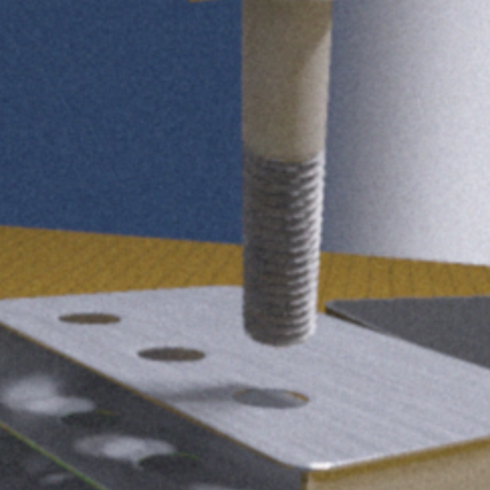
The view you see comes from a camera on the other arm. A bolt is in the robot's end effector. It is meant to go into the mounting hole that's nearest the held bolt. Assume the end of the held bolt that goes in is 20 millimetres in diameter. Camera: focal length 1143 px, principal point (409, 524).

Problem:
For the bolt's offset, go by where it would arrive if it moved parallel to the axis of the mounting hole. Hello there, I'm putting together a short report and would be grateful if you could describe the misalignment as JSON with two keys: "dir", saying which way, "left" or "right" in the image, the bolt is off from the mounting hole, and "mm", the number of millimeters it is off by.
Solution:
{"dir": "right", "mm": 1}
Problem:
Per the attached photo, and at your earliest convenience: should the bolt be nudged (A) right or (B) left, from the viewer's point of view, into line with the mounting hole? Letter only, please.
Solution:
B
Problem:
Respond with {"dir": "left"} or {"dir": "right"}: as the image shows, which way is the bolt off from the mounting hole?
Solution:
{"dir": "right"}
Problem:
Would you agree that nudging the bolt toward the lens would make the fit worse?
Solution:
Yes
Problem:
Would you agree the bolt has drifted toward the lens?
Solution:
Yes
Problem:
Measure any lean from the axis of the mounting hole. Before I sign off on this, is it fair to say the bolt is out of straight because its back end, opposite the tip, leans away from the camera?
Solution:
No
